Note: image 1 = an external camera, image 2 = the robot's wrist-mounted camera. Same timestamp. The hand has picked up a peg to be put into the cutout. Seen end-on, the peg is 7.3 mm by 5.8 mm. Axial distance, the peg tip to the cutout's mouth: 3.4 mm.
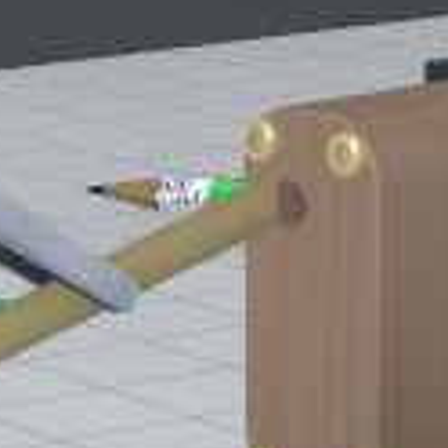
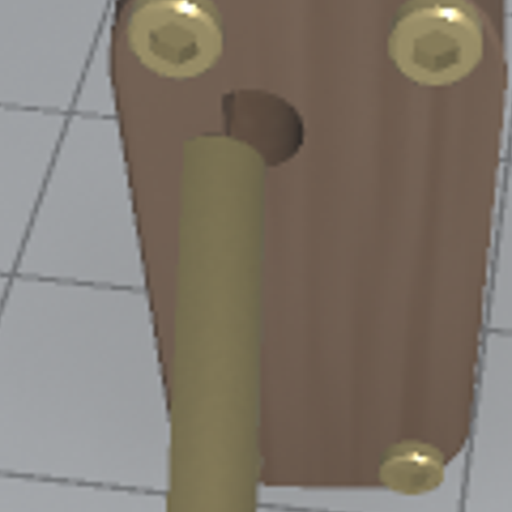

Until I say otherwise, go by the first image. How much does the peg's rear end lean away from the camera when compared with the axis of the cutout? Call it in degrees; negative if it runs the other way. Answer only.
+2
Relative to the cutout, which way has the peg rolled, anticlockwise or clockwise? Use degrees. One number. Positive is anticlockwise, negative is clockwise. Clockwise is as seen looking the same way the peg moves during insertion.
+1
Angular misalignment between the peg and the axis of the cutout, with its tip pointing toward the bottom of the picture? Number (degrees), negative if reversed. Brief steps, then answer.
Tip at (260, 206)
50 mm back along its center line: (18, 325)
If it were straight, that would be at (5, 253)
The difference has a component of 73.4 px toward the bottom of the picture
At about 7.0 px/mm, that's 73.4 / 7.0 = 10.5 mm
Its rear end leans asin(10.5 / 50) = 12° that way, so its tip points toward the top of the picture
Answer: -12
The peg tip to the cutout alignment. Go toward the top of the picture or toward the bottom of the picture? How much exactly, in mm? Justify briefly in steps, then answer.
Tip at (260, 206), cutout at (288, 205)
Gap along the axis ≈ 3.4 mm
Pushed straight in, it lands at (277, 203)
Its miss has a component of 3.8 px toward the top of the picture
Scale that way ≈ 6.64 px/mm
Offset = 3.8 / 6.64 = 0.6 mm
Answer: 0.6 mm down
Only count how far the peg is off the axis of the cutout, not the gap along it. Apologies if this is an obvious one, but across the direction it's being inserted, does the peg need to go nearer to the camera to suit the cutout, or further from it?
nearer
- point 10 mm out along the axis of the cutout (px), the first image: (240, 214)
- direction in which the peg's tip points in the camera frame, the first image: [0.75, -0.36, 0.55]
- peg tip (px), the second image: (217, 161)
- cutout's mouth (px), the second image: (254, 129)
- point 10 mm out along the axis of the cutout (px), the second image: (245, 225)
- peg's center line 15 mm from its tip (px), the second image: (210, 339)
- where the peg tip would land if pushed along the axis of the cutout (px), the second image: (220, 129)
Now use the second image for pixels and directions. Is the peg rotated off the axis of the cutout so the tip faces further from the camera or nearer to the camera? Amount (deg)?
12° nearer
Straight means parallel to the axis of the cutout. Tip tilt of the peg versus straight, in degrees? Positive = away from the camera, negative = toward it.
-12°
